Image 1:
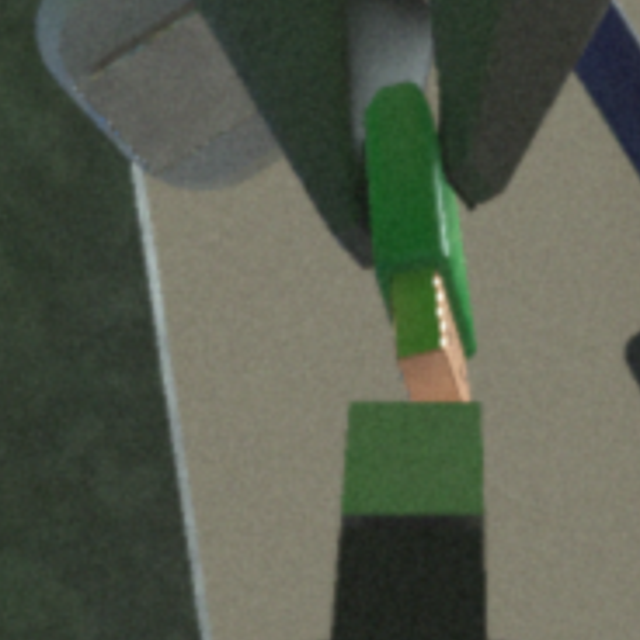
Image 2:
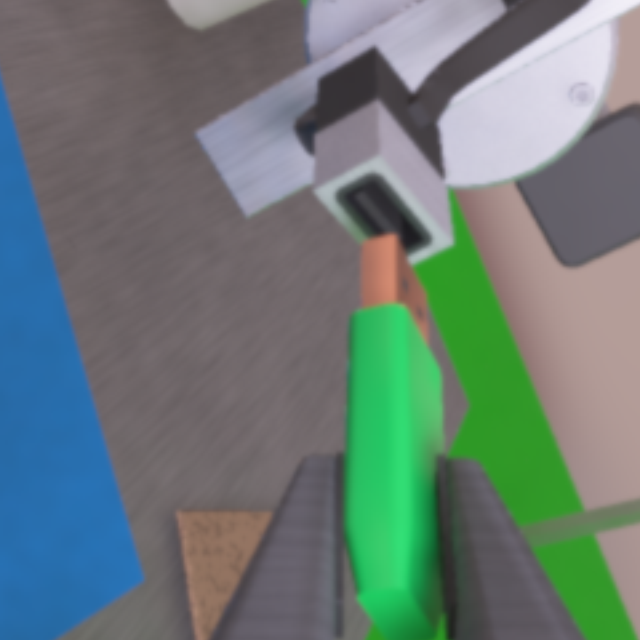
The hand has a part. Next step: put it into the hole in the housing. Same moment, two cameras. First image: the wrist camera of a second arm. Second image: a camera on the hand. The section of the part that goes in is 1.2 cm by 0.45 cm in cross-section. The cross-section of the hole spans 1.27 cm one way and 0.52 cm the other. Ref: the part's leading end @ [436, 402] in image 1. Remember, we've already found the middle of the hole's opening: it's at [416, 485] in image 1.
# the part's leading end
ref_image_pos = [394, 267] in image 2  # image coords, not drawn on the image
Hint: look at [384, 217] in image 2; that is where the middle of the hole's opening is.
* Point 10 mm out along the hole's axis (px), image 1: [418, 409]
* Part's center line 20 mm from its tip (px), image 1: [421, 264]
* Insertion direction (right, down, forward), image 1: [0.00, 0.55, -0.84]
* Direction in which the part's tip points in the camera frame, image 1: [0.08, 0.60, -0.79]
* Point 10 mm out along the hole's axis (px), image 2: [386, 267]
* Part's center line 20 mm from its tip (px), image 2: [395, 399]
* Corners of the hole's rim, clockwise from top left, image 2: [341, 195], [374, 178], [425, 239], [393, 255]
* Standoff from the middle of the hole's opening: 12 mm
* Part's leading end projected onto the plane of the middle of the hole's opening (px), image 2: [391, 210]
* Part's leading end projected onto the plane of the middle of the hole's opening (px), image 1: [435, 490]
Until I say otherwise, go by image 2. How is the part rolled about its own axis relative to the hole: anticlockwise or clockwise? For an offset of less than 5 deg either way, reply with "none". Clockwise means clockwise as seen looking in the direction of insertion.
Clockwise
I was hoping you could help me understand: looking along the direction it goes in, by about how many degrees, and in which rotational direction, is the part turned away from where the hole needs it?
13° clockwise
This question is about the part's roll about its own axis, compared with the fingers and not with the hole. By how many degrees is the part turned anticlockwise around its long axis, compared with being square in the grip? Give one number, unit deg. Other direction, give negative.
21
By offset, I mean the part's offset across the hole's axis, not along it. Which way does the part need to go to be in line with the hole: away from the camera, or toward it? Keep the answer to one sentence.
It needs to go away from the camera.
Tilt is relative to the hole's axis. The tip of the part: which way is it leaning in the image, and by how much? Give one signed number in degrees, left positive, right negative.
-2°
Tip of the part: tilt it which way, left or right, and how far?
2° to the left
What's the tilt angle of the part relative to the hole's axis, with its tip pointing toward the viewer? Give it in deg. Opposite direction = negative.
6
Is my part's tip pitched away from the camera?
No.
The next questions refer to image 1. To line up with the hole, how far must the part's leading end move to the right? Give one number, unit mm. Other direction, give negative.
-2
